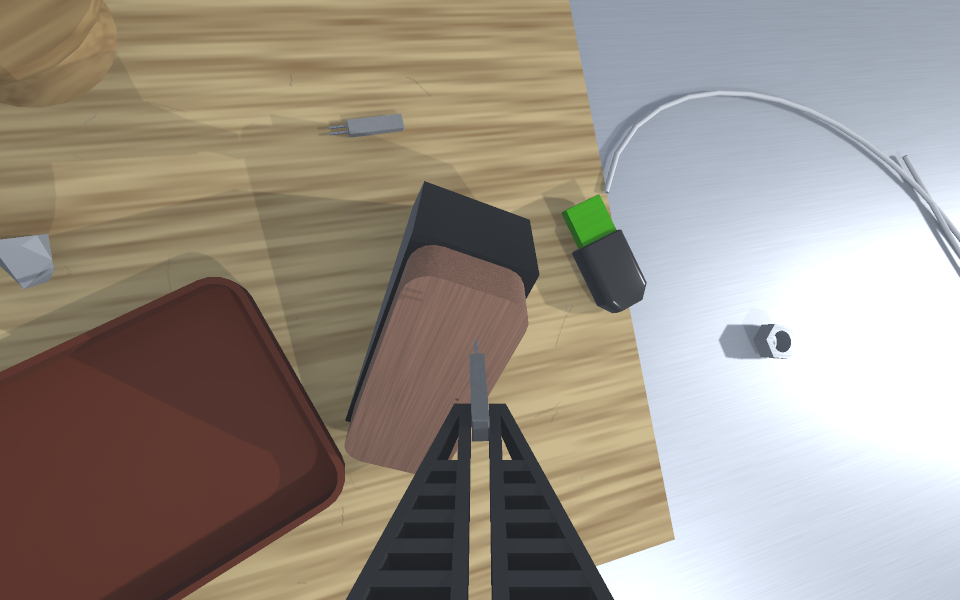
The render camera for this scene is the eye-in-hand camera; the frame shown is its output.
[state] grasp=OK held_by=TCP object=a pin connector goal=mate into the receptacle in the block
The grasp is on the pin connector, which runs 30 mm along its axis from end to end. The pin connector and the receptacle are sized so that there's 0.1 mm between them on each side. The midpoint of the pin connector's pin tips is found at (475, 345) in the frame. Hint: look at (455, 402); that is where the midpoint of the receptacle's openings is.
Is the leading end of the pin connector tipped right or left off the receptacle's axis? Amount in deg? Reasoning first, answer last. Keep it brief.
Leading end at (475, 345)
30 mm back along its center line: (480, 430)
If it were straight, that would be at (474, 440)
The difference has a component of 5.2 px right
At about 4.86 px/mm, that's 5.2 / 4.86 = 1.1 mm
Its tail end leans asin(1.1 / 30) = 2° that way, so its leading end points left
So: 2° left

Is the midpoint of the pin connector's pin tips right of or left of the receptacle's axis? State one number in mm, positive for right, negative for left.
5.3

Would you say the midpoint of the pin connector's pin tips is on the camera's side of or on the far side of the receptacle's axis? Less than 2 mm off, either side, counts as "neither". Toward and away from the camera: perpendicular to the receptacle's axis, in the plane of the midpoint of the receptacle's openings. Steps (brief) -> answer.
Leading end at (475, 345), receptacle at (455, 402)
Gap along the axis ≈ 17.2 mm
Pushed straight in, it lands at (476, 305)
Its miss has a component of 97.3 px towards the camera
Scale that way ≈ 2.42 px/mm
Offset = 97.3 / 2.42 = 40.2 mm
So: Camera's side

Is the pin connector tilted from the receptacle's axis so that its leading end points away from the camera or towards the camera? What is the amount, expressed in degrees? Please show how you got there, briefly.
If it were straight, the pin connector would be seen about 41° from end-on
It's seen about 35° from end-on
Its tail end leans 41 - 35 = 6° towards the camera, so its leading end points away from the camera
So: 6° away

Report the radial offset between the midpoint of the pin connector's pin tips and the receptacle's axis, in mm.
40.5

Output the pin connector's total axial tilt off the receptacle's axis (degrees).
6
